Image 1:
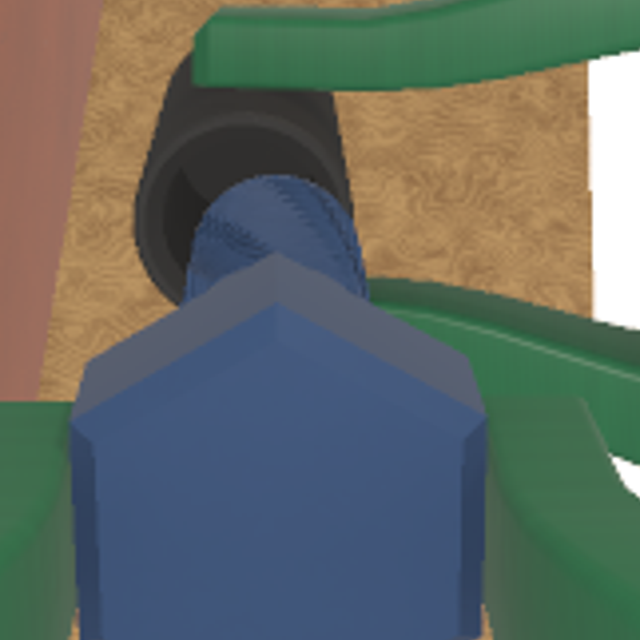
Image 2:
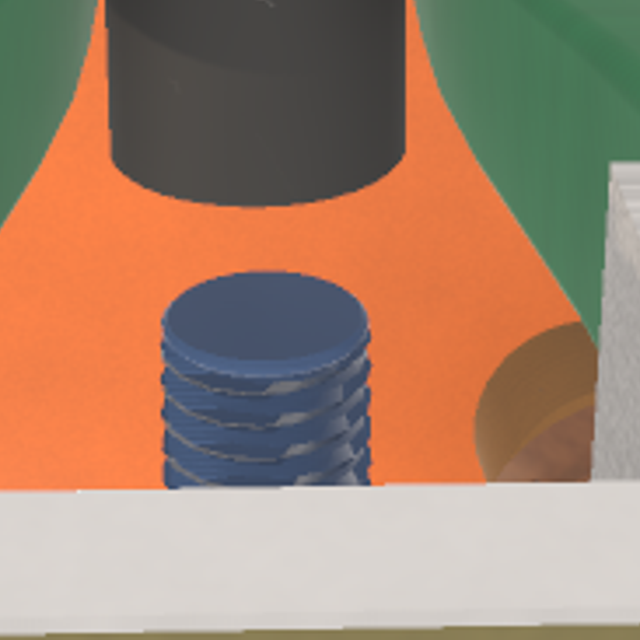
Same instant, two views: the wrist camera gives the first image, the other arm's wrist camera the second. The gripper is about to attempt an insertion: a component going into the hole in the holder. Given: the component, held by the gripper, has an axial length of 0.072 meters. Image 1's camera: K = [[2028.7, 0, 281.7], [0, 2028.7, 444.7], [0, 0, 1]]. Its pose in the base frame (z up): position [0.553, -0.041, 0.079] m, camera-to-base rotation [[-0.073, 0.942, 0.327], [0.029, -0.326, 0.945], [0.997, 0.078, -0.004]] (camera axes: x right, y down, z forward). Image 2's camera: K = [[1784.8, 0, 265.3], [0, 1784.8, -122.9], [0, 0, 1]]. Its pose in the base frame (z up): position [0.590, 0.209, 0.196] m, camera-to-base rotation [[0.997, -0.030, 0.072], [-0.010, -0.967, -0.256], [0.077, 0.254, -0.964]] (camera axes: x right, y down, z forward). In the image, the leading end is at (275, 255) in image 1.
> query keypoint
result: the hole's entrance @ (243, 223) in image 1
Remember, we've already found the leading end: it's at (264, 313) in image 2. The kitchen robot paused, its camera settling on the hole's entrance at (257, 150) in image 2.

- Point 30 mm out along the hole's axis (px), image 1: (239, 303)
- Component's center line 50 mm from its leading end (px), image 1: (278, 426)
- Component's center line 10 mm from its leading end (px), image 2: (266, 435)
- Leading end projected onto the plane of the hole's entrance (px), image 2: (262, 166)
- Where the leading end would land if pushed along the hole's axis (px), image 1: (275, 226)
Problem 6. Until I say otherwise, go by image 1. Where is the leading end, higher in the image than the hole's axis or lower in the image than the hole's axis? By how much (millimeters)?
Lower, 0.4 mm
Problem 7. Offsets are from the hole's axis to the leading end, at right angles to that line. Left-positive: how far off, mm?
-3.2 mm
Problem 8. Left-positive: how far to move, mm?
3.2 mm
